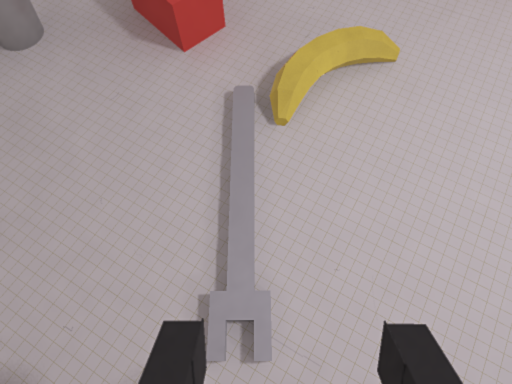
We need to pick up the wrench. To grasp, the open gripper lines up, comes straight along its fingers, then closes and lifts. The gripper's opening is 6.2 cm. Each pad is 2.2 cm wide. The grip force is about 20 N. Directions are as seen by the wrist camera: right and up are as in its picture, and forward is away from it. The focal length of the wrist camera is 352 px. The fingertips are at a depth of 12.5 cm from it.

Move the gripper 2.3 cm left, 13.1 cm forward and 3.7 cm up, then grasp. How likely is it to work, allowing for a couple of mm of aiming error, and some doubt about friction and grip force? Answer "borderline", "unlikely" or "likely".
likely

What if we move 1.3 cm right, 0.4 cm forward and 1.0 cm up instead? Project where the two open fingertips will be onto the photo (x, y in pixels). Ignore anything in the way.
(243, 311) and (413, 314)

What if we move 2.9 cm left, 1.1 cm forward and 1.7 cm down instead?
(133, 374) and (293, 377)
